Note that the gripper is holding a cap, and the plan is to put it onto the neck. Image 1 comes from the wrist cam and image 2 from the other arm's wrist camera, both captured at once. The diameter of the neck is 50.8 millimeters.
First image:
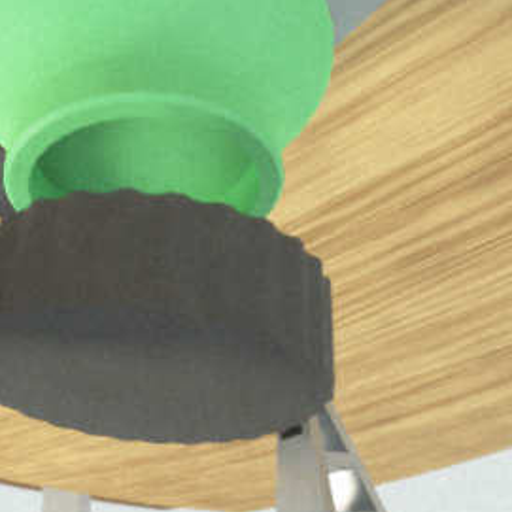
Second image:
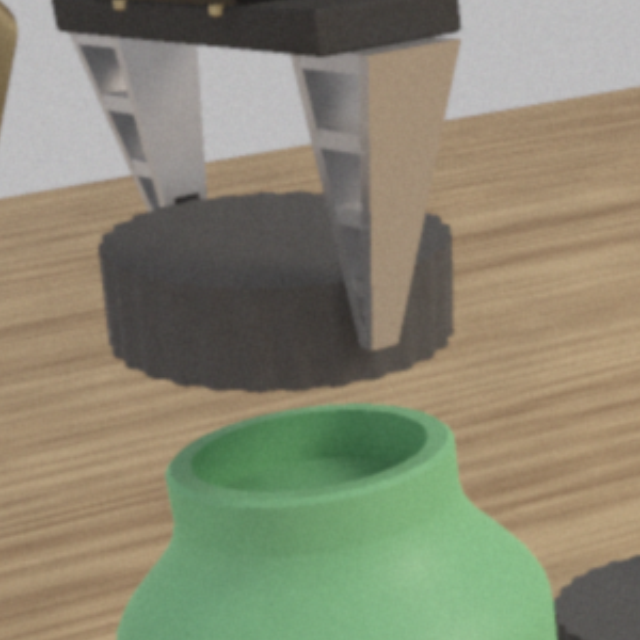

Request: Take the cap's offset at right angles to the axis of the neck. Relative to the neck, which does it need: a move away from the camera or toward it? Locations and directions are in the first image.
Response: away

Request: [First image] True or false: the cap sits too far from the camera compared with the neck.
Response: False

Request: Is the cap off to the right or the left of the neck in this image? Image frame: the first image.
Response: The right

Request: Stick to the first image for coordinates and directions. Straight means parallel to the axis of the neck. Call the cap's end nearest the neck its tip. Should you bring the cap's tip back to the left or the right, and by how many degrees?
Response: The left, 6°

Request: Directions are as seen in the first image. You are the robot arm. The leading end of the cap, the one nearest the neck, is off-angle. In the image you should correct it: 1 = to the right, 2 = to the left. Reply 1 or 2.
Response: 2
